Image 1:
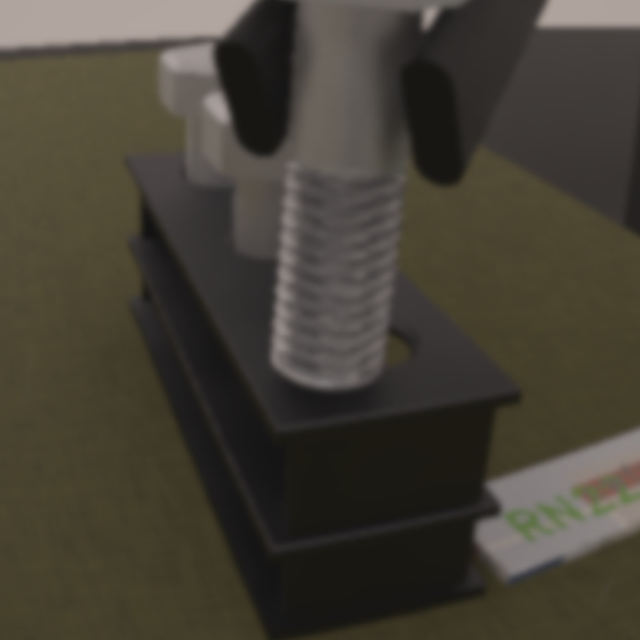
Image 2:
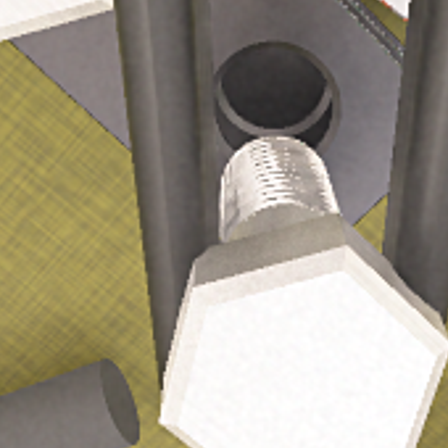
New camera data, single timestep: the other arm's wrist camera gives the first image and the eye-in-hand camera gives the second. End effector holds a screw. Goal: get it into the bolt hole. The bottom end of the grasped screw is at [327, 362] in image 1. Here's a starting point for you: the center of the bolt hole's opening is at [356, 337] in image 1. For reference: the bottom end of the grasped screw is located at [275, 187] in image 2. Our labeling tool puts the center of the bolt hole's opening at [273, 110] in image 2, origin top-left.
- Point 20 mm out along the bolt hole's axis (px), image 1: [363, 237]
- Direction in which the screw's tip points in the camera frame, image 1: [-0.06, 0.93, 0.36]
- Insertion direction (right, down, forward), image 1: [-0.02, 0.94, 0.34]
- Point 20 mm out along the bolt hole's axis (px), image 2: [273, 140]
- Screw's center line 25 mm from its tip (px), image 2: [282, 235]
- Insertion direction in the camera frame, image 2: [-0.02, -0.43, 0.90]
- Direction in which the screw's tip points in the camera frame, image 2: [-0.06, -0.43, 0.90]
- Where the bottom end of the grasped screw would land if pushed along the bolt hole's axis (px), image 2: [275, 184]
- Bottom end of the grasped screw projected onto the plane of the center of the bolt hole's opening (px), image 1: [326, 369]

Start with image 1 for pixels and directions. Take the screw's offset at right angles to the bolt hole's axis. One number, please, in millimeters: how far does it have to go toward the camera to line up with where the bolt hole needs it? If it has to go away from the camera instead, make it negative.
-12.7 mm

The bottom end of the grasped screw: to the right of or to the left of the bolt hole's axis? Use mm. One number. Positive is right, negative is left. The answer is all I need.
-5.1

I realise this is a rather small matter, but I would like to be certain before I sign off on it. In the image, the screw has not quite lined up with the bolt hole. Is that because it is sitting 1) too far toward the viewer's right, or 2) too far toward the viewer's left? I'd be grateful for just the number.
2

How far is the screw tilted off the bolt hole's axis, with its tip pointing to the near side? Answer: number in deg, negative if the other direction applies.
-1

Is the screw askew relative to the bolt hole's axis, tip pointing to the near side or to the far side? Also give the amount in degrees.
Far side, 1°

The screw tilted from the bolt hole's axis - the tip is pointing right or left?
Left

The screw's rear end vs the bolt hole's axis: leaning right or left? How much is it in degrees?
Right, 2°
